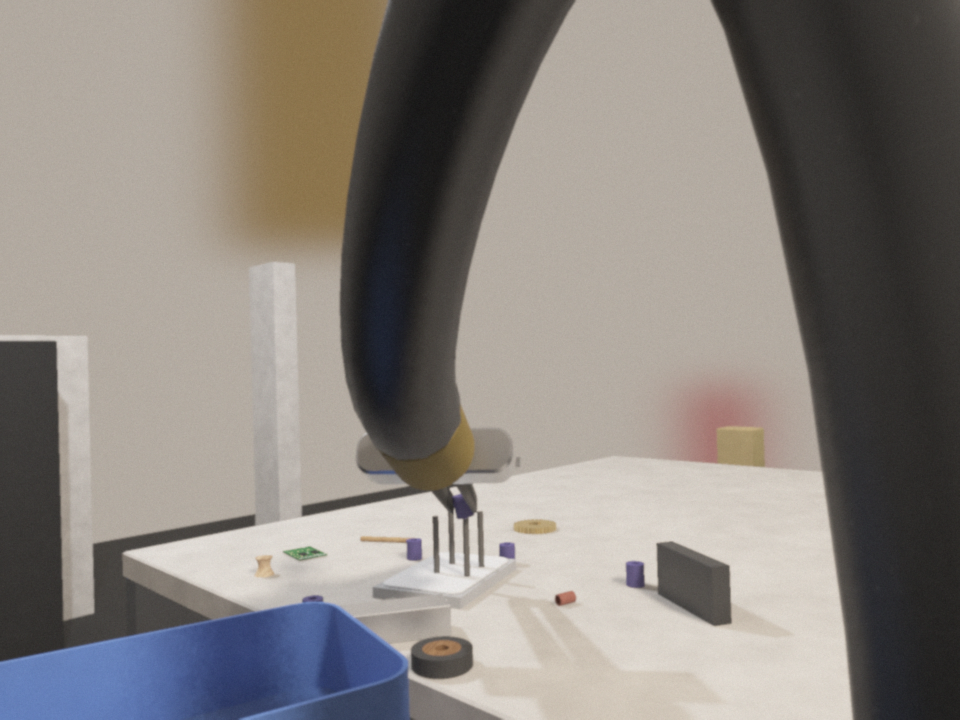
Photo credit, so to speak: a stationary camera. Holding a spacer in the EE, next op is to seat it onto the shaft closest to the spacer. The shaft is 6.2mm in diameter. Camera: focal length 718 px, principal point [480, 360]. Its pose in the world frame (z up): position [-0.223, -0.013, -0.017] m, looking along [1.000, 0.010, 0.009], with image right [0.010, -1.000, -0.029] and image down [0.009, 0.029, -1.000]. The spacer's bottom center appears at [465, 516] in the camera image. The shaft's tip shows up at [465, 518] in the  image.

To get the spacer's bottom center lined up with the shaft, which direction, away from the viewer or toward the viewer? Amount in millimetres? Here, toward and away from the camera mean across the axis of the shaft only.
Hard to tell from this view: somewhere between 1.0 mm away and 19.0 mm away. I'd look again from closer, or from another side.

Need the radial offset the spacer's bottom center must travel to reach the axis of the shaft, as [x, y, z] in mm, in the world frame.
[4.0, 0.2, 0.0]

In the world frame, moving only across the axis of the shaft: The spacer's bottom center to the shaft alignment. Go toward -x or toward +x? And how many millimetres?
Hard to tell from this view: probably between 2.0 mm -x and 16.0 mm +x. A closer look or another angle would help.

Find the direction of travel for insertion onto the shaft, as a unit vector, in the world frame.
[0.00, 0.00, -1.00]

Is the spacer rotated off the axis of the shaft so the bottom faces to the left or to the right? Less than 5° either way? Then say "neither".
right

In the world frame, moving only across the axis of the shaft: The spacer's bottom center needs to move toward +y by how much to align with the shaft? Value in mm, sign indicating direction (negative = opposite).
0.2

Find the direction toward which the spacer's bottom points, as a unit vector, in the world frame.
[-0.02, -0.19, -0.98]

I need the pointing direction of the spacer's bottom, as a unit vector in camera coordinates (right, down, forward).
[0.22, 0.98, -0.03]

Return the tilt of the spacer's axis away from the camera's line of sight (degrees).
80

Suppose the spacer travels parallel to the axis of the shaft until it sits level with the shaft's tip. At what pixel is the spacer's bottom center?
[465, 519]

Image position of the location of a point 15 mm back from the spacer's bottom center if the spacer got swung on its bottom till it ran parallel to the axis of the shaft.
[465, 500]
